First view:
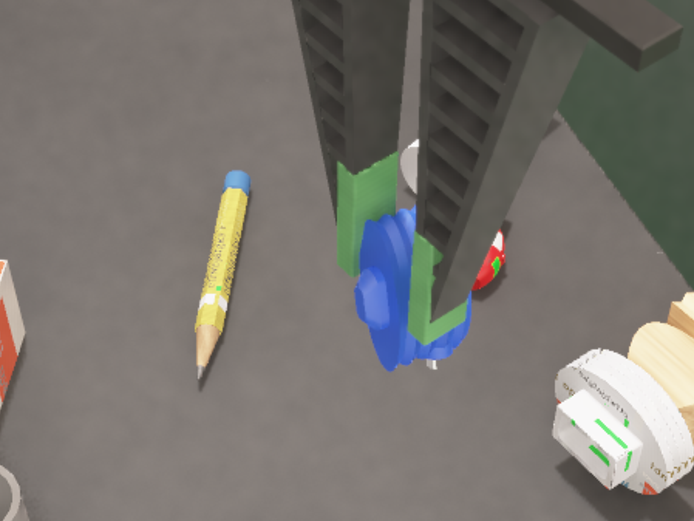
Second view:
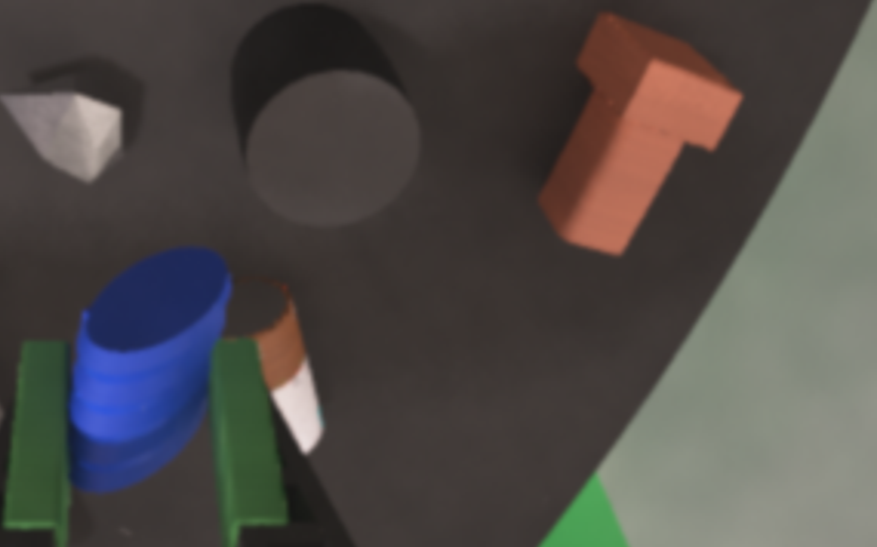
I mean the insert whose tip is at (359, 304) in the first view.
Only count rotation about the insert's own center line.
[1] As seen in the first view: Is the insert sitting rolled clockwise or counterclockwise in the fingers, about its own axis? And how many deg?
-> Counterclockwise, 26 degrees
